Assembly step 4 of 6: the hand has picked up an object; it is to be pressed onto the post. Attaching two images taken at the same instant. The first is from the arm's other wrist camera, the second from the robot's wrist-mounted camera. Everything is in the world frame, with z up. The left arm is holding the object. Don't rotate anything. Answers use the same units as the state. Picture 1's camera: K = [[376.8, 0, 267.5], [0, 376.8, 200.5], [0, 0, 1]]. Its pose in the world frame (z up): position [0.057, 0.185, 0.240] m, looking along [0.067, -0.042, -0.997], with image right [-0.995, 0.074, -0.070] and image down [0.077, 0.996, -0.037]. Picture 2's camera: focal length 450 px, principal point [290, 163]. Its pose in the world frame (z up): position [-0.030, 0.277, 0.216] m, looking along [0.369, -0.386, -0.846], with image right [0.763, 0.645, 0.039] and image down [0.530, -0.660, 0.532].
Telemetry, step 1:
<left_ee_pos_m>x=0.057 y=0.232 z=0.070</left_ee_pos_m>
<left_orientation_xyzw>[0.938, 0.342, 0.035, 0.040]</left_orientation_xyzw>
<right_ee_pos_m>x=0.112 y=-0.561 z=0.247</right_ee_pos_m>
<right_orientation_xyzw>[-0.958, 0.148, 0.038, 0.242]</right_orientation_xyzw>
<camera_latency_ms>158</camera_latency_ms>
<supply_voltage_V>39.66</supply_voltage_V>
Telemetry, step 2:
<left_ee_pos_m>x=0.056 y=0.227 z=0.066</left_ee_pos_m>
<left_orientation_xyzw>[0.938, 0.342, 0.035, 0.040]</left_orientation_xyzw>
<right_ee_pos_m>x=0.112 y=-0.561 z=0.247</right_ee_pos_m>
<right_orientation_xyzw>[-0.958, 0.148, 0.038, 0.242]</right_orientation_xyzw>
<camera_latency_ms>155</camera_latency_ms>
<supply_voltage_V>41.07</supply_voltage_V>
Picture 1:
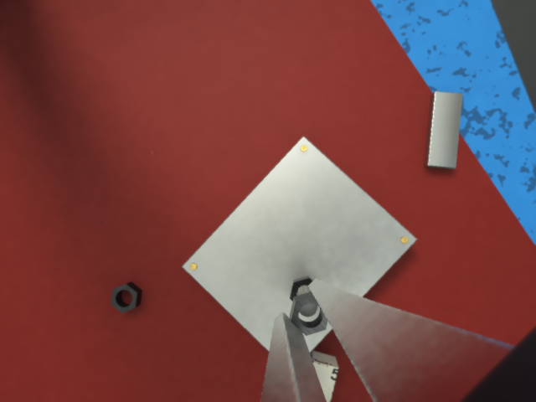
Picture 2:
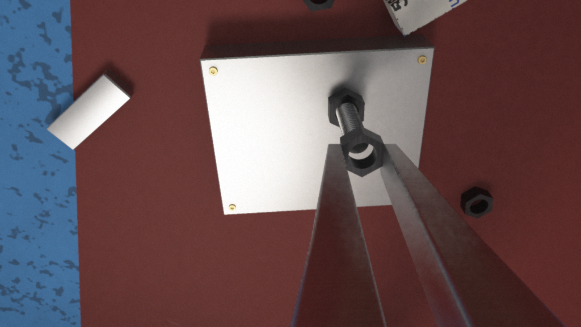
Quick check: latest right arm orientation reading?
[-0.958, 0.148, 0.038, 0.242]
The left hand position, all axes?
x=0.056 y=0.227 z=0.066
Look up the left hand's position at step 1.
x=0.057 y=0.232 z=0.070
